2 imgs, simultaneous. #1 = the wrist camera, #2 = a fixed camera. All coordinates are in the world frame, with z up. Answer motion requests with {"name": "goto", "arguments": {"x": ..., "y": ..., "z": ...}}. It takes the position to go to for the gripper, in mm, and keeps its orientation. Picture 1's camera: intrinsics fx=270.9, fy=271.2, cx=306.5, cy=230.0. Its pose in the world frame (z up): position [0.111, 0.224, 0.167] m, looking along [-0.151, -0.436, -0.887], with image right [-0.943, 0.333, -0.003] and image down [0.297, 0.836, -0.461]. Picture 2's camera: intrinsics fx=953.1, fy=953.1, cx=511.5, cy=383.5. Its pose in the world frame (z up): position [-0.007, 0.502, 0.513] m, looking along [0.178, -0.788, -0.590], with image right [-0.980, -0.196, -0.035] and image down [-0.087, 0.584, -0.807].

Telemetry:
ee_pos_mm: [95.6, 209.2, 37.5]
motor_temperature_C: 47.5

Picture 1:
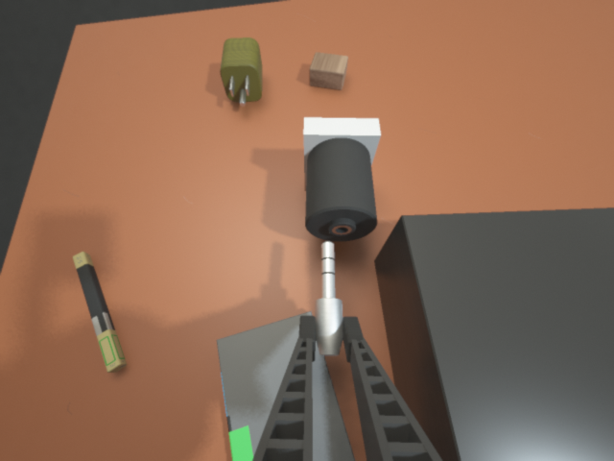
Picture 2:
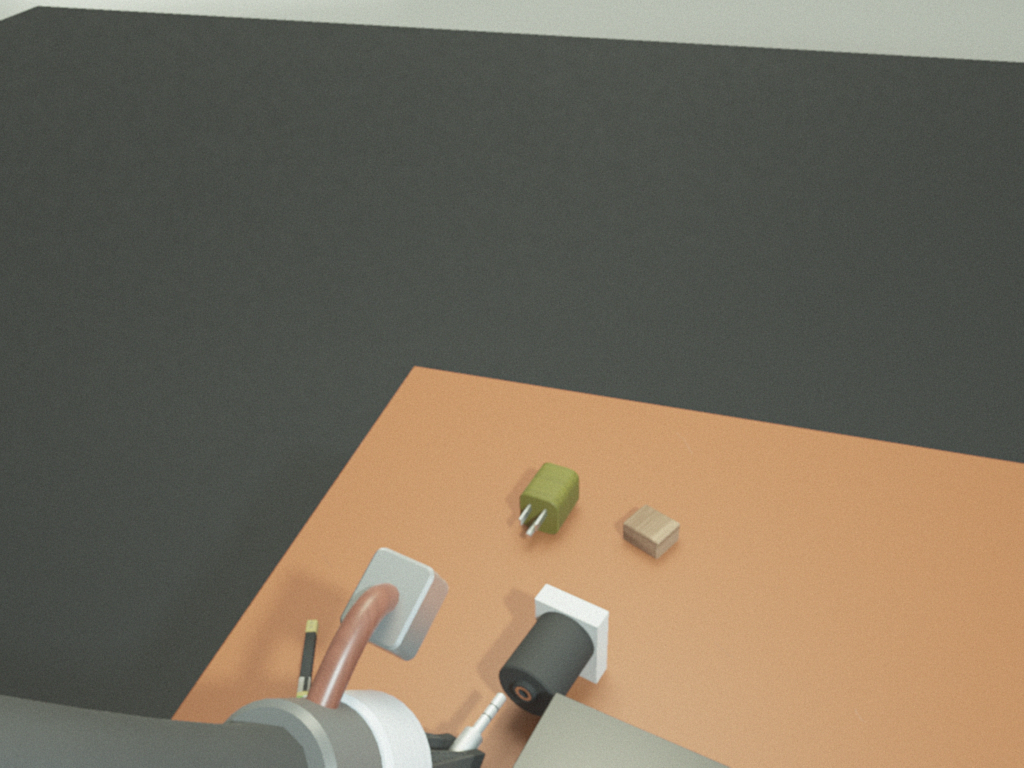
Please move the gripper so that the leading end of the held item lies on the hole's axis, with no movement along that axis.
{"name": "goto", "arguments": {"x": 88.0, "y": 212.1, "z": 33.7}}
